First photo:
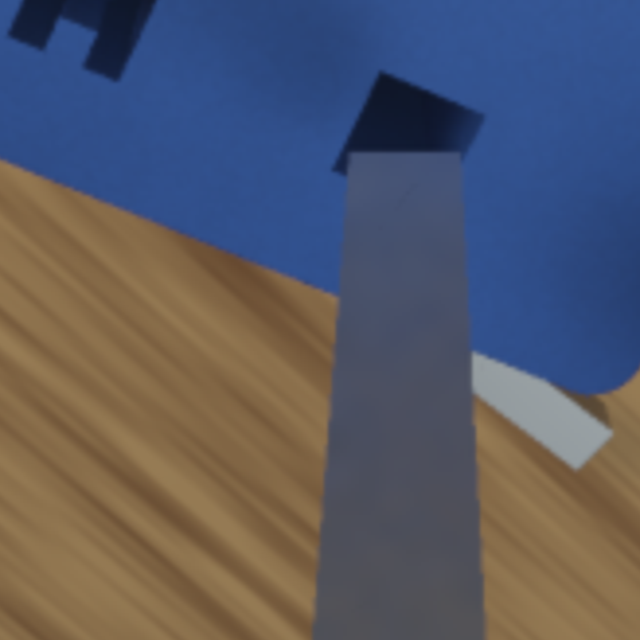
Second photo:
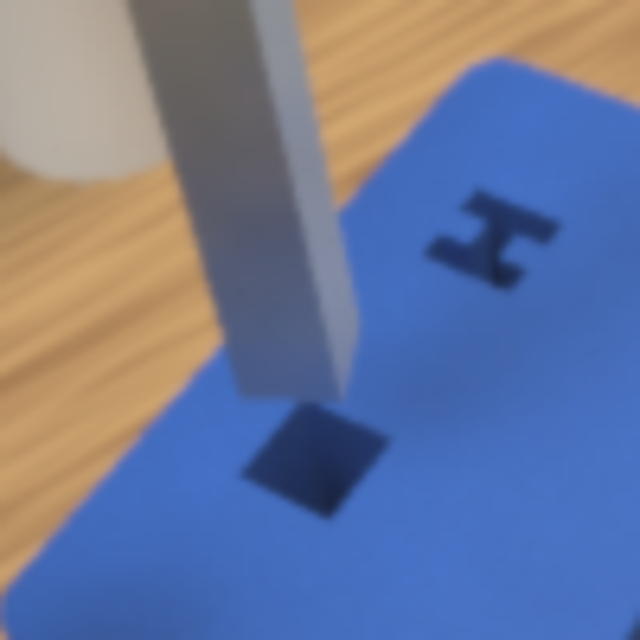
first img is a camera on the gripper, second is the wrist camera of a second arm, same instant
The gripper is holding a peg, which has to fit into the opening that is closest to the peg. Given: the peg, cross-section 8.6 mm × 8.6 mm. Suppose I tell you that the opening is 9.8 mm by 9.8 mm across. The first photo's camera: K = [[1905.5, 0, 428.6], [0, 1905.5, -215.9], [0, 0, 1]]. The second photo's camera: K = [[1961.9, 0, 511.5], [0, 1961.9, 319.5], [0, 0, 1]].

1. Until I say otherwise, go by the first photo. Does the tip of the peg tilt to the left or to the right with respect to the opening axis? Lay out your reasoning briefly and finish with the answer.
Tip at [405, 200]
30 mm back along its center line: [402, 421]
If it were straight, that would be at [425, 409]
The difference has a component of 24.3 px to the left
At about 15.92 px/mm, that's 24.3 / 15.92 = 1.5 mm
Its rear end leans asin(1.5 / 30) = 3° that way, so its tip points to the right
Answer: right
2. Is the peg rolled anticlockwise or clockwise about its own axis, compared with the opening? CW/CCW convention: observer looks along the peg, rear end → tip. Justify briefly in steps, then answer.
Across its tip, its midline runs from [355, 200] to [454, 200]
Matched to the opening, that would run from [360, 181] to [449, 220]
So it's rolled about 25° anticlockwise
Answer: anticlockwise
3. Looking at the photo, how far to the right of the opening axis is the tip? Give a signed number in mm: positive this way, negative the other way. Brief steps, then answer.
Tip at [405, 200], opening at [408, 142]
Gap along the axis ≈ 11.9 mm
Pushed straight in, it lands at [398, 139]
Its miss has a component of 9.4 px to the left
Scale that way ≈ 11.88 px/mm
Offset = 9.4 / 11.88 = 0.8 mm
Answer: -0.8
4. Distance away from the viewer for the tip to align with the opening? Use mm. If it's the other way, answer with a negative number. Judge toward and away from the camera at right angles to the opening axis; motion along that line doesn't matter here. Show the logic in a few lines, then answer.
The first photo: tip at [405, 200], opening at [408, 142]
The second photo: tip at [302, 365], opening at [316, 457]
Let g be the gap along the axis, d the offset away from the first photo's camera, and s the offset to the right in the first photo
s ≈ -0.8 mm
In the first photo it looks 4.4 mm out along the axis: 0.4 g + 0.92 d + 0.01 s = 4.4
In the second photo it looks 7.7 mm out along the axis: 0.6 g + 0.21 d - 0.77 s = 7.7
Solving: g = 11.9 mm, d = -0.4 mm
Answer: 0.4
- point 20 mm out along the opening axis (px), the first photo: [420, 252]
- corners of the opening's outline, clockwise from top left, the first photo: [380, 70], [486, 115], [436, 214], [331, 170]
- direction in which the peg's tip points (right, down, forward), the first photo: [-0.01, -0.25, 0.97]
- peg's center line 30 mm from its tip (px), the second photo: [234, 89]
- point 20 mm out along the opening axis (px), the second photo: [281, 310]
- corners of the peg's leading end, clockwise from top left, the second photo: [266, 330], [354, 332], [339, 402], [247, 399]
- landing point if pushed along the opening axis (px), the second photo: [321, 450]
